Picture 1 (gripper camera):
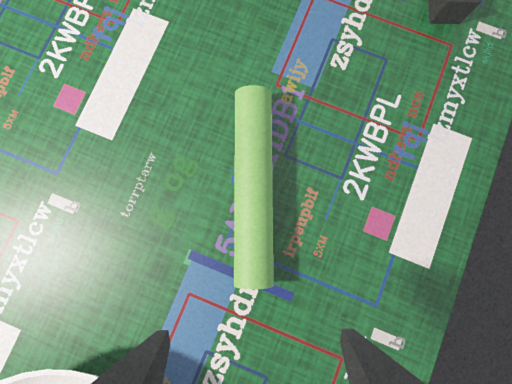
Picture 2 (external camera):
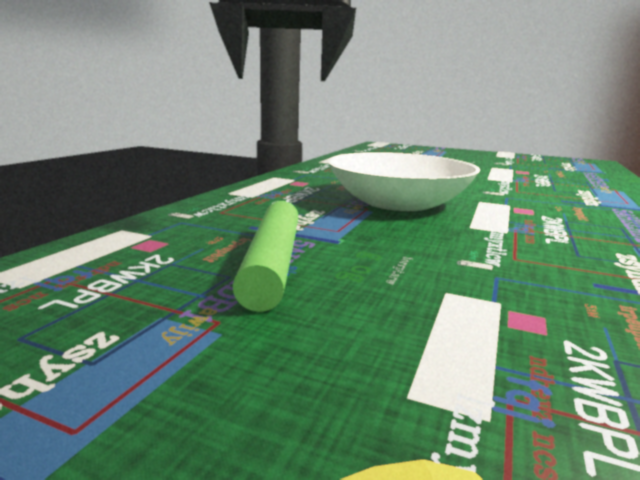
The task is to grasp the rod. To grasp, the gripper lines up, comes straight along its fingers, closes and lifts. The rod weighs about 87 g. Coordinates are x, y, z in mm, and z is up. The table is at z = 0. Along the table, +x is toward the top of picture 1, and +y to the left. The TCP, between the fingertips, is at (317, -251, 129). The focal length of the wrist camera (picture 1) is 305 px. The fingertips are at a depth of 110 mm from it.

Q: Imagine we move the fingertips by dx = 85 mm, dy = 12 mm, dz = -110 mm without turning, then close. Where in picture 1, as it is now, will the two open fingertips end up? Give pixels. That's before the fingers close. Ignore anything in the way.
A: (198, 167) and (280, 166)

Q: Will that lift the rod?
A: Yes

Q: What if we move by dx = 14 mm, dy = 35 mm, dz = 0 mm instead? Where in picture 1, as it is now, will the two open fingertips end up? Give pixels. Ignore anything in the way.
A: (74, 296) and (243, 294)

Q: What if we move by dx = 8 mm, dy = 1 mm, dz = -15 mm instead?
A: (178, 303) and (328, 302)

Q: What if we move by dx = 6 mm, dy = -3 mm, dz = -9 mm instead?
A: (184, 313) and (342, 311)

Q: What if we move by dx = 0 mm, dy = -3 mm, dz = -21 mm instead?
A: (190, 319) and (334, 318)

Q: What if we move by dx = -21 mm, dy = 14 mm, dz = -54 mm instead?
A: (170, 343) and (287, 342)
